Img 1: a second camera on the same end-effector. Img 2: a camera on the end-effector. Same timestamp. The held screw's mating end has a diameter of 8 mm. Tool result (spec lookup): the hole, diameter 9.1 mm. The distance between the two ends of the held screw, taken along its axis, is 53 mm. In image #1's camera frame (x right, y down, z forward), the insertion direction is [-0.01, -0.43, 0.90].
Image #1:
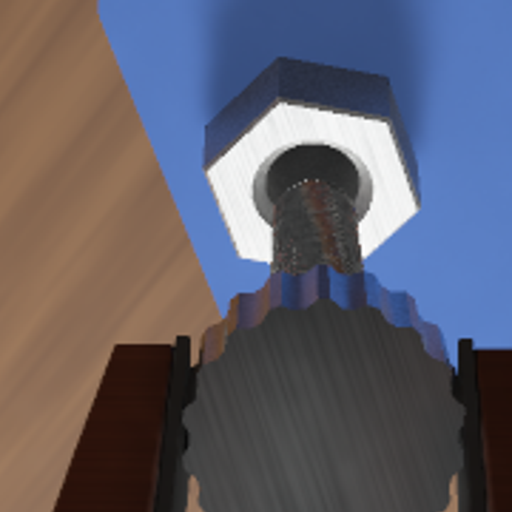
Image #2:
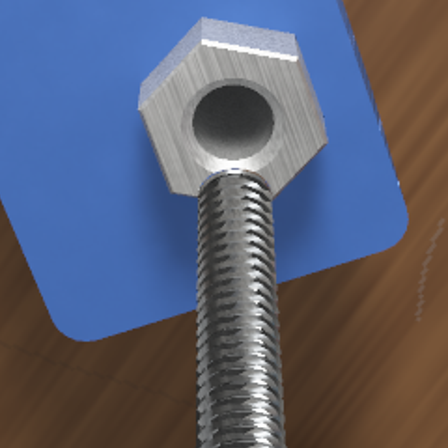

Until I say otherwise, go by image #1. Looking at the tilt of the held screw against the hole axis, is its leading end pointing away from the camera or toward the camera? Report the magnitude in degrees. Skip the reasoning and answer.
away, 19°
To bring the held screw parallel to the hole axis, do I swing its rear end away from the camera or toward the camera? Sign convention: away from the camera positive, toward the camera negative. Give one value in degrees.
19
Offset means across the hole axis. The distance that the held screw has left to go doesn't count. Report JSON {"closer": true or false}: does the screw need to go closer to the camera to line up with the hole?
{"closer": false}
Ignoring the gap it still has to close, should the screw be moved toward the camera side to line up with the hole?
No
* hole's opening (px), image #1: (312, 190)
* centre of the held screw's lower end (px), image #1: (314, 220)
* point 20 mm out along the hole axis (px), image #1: (314, 320)
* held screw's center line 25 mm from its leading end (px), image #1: (318, 305)
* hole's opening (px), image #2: (233, 127)
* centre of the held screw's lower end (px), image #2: (234, 193)
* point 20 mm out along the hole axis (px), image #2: (236, 208)
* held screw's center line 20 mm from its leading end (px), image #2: (238, 345)
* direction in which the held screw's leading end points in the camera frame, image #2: [-0.02, -0.58, 0.81]
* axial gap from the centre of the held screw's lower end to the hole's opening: 10 mm
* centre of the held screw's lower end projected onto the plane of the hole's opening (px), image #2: (233, 155)
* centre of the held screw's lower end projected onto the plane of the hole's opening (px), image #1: (313, 161)
